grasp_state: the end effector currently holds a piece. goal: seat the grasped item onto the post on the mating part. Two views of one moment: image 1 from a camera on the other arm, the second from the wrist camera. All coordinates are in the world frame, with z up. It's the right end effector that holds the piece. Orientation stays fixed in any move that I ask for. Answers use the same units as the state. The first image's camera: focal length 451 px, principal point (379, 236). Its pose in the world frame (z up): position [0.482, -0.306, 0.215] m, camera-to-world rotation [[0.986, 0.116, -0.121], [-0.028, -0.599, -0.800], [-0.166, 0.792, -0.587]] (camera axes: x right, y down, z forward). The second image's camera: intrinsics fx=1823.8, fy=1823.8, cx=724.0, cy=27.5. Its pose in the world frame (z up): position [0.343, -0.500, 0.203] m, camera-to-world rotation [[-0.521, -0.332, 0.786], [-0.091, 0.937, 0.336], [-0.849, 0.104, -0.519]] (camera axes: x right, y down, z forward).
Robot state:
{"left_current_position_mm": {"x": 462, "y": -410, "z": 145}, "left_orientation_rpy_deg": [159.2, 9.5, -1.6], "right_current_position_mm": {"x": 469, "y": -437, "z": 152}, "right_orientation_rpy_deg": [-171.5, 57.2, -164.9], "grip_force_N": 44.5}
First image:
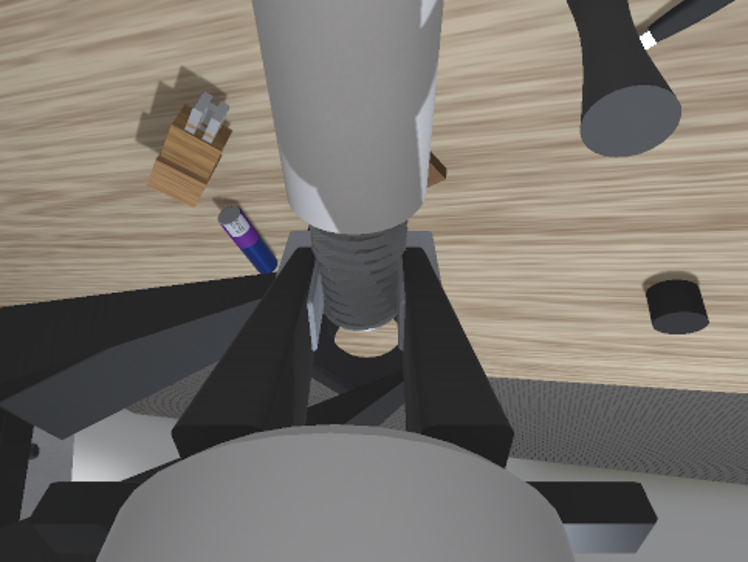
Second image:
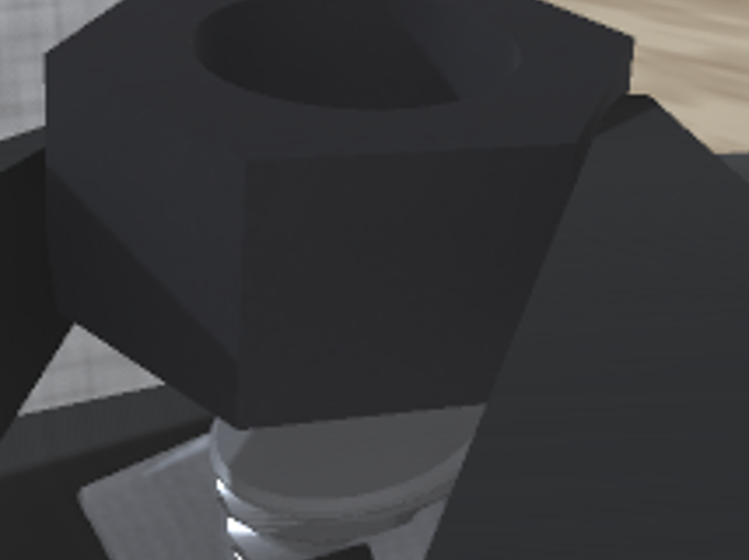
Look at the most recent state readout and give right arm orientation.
[-171.5, 57.2, -164.9]
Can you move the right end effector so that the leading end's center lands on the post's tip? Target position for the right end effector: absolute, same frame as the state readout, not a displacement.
{"x": 468, "y": -426, "z": 152}
